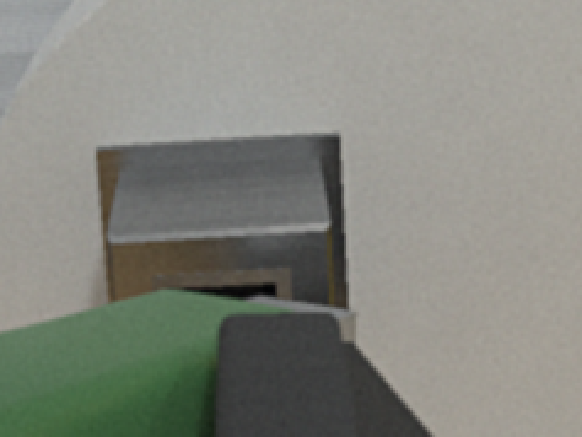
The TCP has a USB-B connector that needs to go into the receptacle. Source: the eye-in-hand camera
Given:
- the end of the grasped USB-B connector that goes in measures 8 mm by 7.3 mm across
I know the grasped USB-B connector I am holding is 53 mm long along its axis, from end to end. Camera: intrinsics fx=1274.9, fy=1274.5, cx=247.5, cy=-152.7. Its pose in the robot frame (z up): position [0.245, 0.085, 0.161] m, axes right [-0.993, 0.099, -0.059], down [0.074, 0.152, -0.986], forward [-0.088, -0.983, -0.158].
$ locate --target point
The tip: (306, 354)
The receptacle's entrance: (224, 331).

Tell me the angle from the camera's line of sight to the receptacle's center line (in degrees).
30
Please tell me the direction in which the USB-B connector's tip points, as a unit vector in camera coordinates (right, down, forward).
[0.48, 0.16, 0.86]
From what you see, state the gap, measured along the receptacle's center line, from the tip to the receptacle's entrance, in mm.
6.4
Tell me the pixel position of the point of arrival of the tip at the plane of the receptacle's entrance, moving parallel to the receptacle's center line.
(301, 310)
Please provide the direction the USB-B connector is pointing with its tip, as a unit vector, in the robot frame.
[-0.54, -0.78, -0.32]
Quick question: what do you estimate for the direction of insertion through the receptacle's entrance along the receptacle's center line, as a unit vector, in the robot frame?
[-0.09, -1.00, 0.00]
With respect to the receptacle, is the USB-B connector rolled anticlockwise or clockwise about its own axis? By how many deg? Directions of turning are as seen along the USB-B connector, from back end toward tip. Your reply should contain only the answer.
2° clockwise
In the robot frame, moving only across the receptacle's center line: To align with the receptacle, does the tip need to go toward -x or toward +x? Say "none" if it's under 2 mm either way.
+x
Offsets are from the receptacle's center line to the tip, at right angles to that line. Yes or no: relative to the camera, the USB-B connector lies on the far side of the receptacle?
No
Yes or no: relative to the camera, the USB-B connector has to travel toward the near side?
No
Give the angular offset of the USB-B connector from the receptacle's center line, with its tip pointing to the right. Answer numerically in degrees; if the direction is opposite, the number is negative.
28
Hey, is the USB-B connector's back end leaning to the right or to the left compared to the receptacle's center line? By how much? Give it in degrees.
28° left
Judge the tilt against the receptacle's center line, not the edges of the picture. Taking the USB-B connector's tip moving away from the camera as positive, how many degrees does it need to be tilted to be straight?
-21°
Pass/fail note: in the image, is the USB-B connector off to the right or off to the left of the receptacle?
Off to the right
